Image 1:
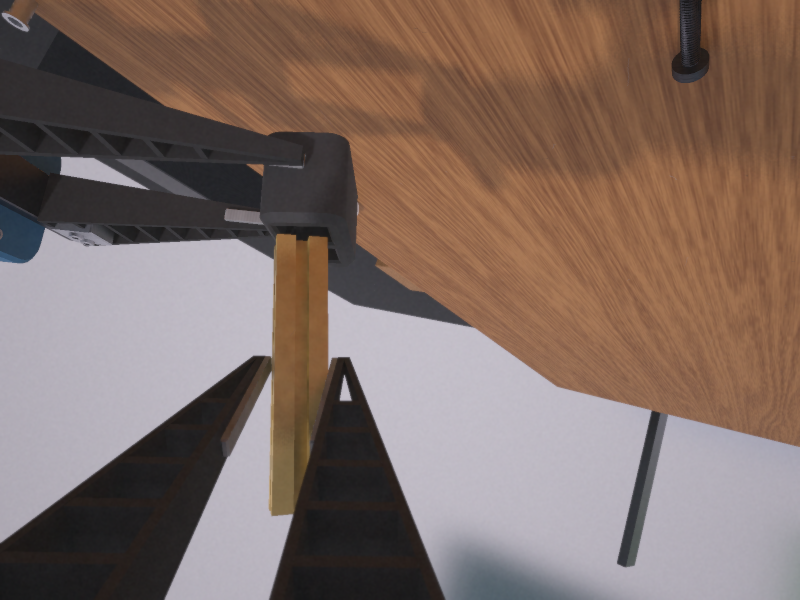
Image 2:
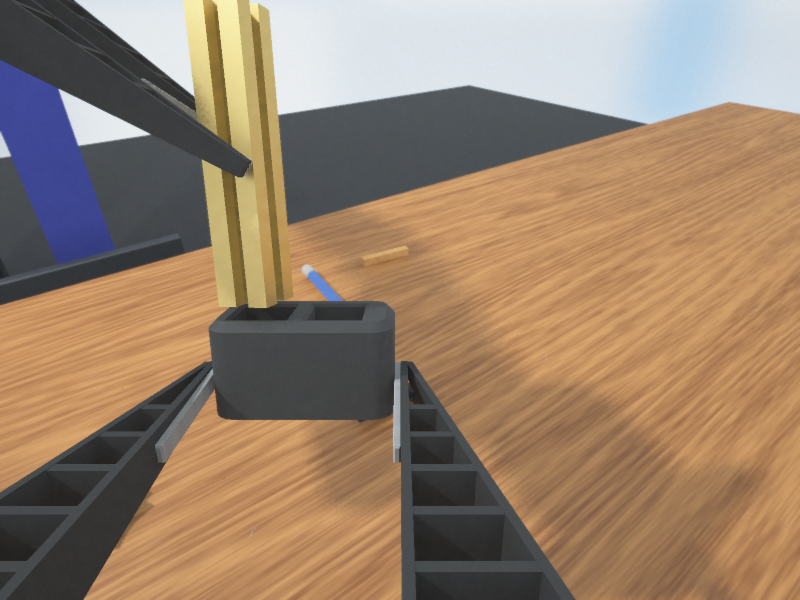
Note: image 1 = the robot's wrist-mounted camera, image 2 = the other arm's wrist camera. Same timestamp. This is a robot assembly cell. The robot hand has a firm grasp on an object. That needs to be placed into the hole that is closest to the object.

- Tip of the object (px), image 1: (299, 244)
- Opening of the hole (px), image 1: (304, 236)
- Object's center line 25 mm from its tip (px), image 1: (299, 322)
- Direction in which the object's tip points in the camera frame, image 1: [-0.04, -0.97, 0.25]
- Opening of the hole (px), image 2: (264, 311)
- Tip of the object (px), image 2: (257, 301)
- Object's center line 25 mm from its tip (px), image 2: (248, 213)
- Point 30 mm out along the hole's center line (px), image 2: (256, 206)
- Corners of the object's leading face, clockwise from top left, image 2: (219, 306), (249, 295), (293, 296), (266, 308)
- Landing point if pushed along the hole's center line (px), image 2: (258, 312)
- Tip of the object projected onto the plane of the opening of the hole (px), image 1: (300, 234)

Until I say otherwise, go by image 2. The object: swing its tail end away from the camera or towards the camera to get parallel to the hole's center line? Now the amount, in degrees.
4 deg towards

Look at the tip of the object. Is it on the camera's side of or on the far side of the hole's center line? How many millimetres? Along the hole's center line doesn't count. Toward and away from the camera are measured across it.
1 mm to the camera's side

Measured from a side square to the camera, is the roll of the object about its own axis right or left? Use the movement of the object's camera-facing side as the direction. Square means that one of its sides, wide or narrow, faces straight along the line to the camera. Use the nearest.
Left

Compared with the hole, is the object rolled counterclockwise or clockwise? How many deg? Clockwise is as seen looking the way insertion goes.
16 deg clockwise

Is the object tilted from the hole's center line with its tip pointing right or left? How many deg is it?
1 deg right

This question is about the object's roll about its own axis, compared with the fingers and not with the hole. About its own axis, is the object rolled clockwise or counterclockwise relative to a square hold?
Clockwise

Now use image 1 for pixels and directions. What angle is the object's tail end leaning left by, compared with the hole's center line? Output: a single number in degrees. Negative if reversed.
-3

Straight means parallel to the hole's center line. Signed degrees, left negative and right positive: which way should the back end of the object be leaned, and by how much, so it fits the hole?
-3°
